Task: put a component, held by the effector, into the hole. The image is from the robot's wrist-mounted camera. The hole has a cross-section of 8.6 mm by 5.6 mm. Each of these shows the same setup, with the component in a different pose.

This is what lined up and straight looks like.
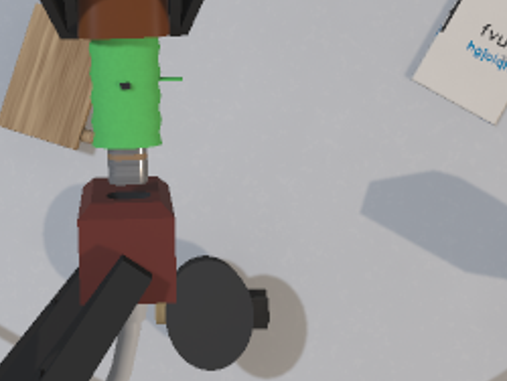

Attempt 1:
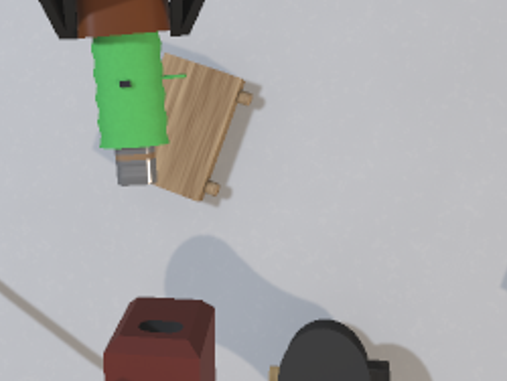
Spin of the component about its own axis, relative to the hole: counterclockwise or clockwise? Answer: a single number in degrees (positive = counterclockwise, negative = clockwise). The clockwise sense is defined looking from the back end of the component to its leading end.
2

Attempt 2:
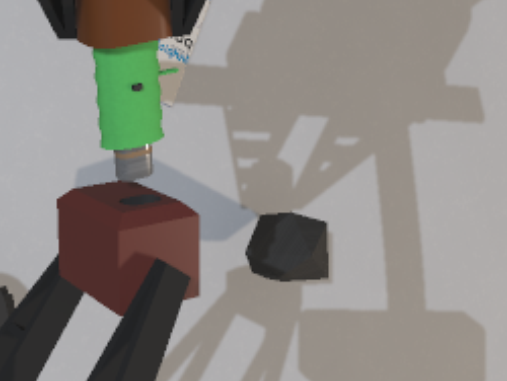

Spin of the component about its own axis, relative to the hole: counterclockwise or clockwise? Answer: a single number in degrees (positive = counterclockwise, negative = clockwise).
-5

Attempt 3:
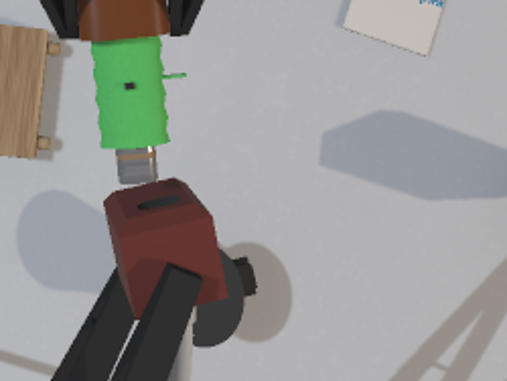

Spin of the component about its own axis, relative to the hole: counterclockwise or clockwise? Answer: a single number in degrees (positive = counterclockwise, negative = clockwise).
-8

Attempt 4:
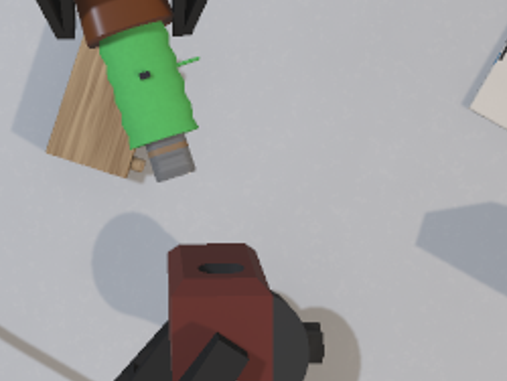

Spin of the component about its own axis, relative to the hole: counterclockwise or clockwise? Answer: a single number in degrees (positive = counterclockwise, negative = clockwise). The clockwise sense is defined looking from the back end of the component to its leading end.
1

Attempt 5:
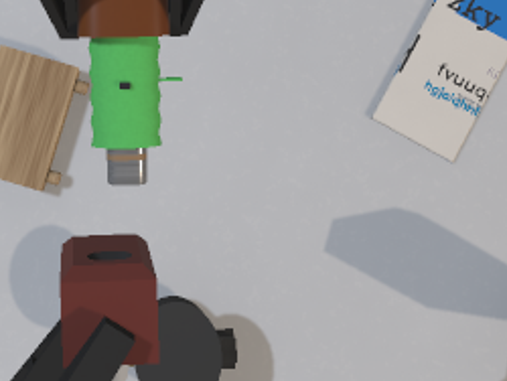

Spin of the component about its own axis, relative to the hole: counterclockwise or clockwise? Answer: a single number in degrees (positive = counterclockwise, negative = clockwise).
-3

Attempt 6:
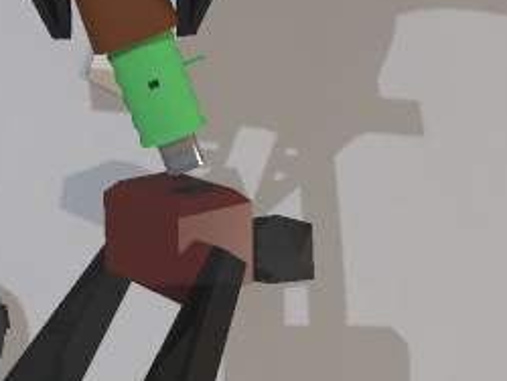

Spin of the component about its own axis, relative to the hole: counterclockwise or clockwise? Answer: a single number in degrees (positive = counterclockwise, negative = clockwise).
-34
